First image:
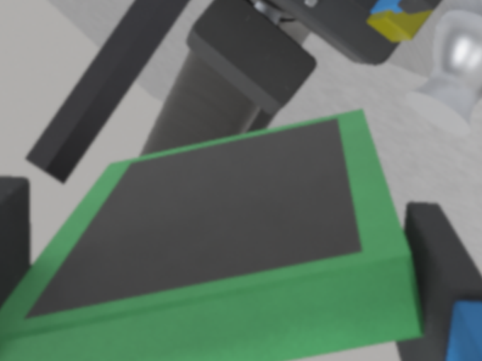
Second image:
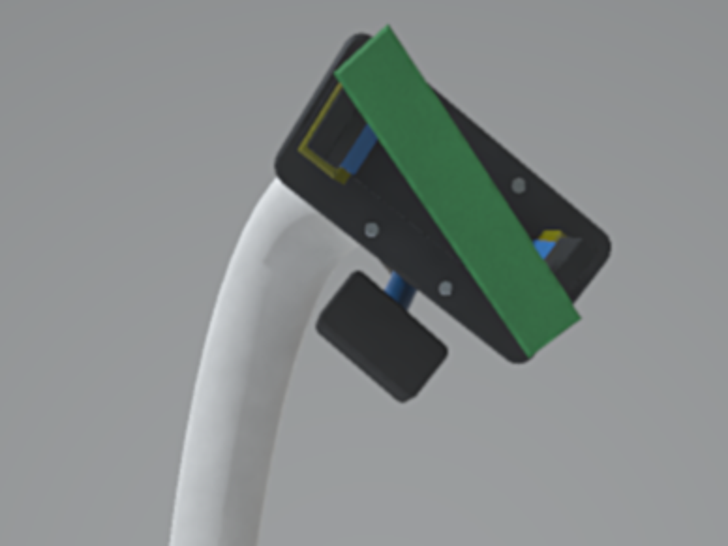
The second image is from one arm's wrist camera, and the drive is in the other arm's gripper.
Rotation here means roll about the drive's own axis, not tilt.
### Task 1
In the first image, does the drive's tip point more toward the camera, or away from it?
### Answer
away

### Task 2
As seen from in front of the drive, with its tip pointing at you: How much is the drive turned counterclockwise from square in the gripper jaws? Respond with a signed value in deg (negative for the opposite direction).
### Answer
-16

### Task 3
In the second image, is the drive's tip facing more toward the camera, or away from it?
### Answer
toward

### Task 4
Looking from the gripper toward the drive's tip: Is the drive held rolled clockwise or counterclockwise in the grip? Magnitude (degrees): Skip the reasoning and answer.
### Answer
counterclockwise, 16°
